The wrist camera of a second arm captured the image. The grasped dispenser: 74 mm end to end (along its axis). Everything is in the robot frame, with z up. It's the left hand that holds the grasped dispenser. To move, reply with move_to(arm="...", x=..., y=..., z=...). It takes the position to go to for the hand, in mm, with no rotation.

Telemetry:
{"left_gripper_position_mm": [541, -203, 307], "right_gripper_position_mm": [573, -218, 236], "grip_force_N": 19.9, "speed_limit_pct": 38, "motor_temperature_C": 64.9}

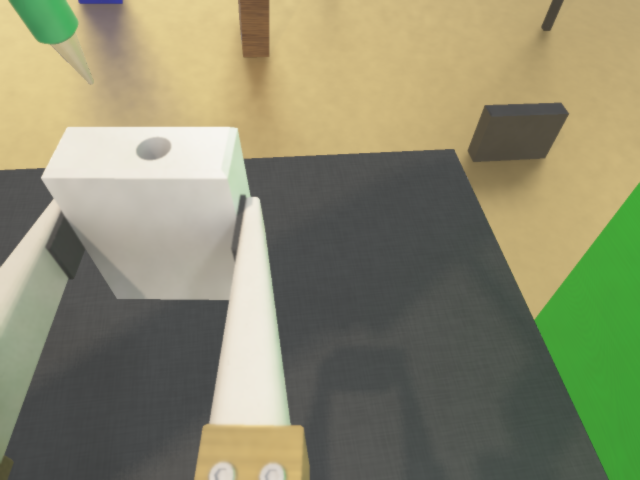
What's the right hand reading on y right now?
-218 mm
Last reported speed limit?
38%
